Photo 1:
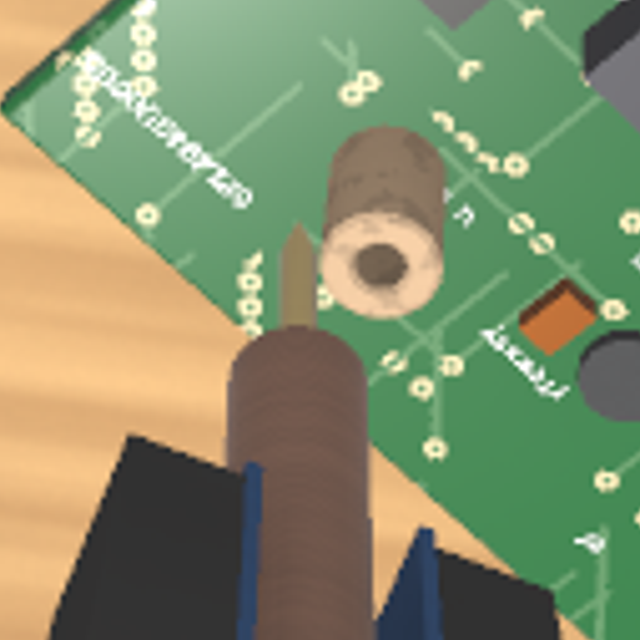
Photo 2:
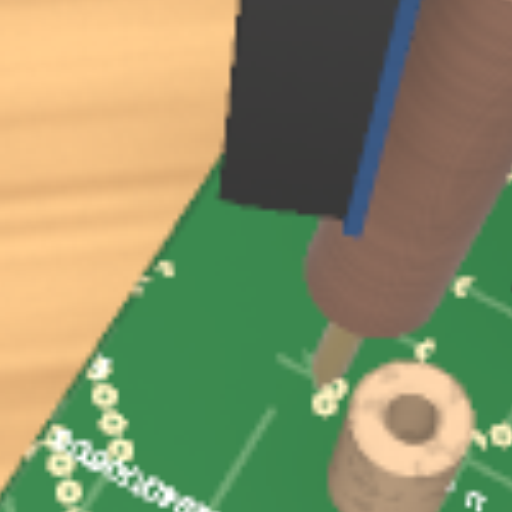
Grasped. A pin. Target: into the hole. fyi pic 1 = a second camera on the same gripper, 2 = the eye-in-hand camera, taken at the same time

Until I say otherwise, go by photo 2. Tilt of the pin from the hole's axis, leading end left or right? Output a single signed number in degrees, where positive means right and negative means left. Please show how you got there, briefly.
Leading end at (318, 386)
30 mm back along its center line: (435, 149)
If it were straight, that would be at (393, 144)
The difference has a component of 41.4 px right
At about 19.83 px/mm, that's 41.4 / 19.83 = 2.1 mm
Its tail end leans asin(2.1 / 30) = 4° that way, so its leading end points left
Answer: -4
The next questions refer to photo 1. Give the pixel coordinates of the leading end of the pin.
(298, 223)
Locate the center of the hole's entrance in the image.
(380, 269)
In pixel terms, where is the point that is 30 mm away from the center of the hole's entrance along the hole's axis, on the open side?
(354, 603)
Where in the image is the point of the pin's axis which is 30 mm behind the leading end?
(296, 564)
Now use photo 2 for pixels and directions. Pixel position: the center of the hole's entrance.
(412, 415)
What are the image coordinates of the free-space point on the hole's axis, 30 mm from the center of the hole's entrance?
(505, 179)
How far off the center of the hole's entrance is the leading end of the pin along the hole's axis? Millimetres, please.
0.2 mm
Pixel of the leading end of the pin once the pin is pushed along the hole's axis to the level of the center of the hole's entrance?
(318, 387)
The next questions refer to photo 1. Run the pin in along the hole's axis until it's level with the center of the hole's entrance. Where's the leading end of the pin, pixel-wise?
(298, 222)
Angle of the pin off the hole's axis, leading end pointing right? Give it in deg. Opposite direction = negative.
-4
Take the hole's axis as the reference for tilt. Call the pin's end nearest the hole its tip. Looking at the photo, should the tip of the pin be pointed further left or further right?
It should be pointed further right.
